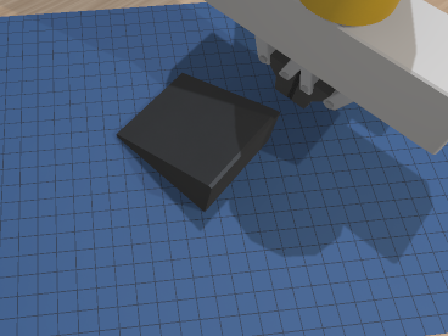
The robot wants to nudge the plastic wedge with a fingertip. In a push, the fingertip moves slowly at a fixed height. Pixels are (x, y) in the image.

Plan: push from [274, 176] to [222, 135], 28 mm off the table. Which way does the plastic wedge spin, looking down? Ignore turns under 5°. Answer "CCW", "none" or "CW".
none
